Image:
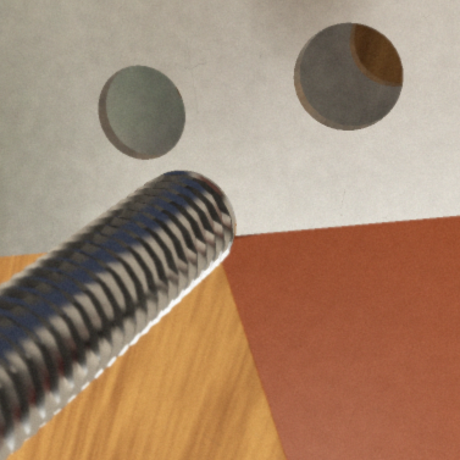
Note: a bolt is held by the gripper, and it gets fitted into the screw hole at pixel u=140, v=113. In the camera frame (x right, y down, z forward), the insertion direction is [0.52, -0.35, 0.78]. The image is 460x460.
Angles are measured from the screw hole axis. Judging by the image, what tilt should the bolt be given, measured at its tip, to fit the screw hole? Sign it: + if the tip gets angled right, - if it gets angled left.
-2°
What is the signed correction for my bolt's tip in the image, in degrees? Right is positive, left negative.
-2°
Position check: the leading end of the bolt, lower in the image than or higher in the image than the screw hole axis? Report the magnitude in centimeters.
Lower, 0.62 cm
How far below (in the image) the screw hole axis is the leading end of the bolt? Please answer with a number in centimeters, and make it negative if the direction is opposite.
0.62
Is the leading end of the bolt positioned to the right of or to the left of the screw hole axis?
Right
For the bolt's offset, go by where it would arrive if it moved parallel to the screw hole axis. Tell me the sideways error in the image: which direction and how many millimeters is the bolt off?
Right, 21.6 mm
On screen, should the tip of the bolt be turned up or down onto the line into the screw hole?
down
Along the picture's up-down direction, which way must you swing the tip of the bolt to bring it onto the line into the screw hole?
Downward
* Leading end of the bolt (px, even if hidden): (188, 218)
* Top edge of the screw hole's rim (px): (143, 65)
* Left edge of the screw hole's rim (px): (98, 106)
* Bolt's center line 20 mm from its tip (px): (125, 269)
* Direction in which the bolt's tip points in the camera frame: [0.55, -0.39, 0.74]
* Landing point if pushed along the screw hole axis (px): (254, 166)
